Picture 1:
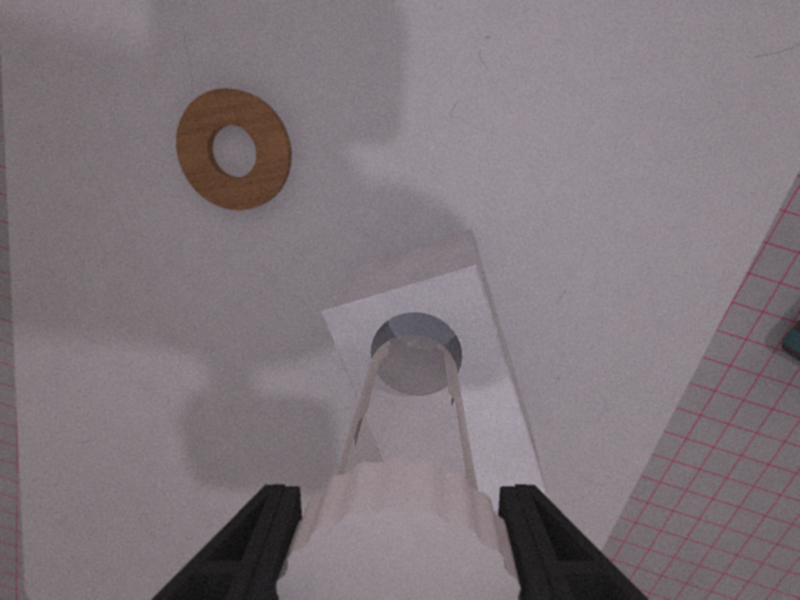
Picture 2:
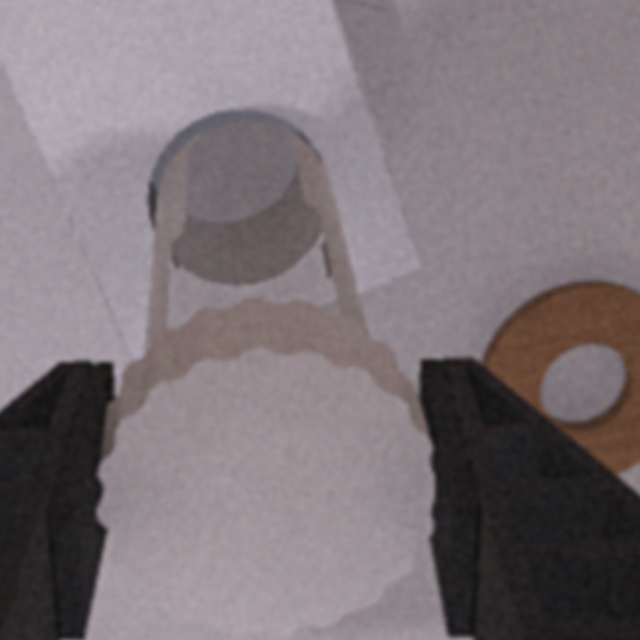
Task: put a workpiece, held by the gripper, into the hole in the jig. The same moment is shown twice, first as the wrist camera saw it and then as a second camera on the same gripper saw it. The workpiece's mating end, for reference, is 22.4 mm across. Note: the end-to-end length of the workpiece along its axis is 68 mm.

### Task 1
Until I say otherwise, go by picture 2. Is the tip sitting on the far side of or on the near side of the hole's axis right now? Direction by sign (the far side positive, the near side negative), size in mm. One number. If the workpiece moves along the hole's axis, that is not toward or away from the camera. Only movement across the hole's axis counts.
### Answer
-1.6
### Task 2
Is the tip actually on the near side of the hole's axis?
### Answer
Yes
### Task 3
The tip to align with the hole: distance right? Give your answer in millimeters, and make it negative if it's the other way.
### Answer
-0.6
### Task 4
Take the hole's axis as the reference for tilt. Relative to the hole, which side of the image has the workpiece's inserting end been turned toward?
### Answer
Right
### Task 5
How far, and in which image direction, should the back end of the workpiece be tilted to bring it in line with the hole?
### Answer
5.2° to the right
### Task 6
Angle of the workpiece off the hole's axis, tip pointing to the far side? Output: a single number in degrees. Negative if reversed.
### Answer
-3.7
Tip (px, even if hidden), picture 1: (412, 375)
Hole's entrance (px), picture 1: (416, 355)
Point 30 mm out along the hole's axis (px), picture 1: (403, 417)
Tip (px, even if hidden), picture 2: (245, 203)
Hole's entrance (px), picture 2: (239, 199)
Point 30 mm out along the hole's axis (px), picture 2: (263, 270)
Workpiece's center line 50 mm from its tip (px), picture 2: (260, 392)
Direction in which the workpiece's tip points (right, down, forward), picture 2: [-0.05, -0.42, 0.91]
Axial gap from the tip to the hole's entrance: 8.3 mm
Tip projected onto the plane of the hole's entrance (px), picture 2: (239, 186)
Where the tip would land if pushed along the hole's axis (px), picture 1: (415, 361)
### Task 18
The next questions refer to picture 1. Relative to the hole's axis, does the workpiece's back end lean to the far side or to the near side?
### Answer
Near side
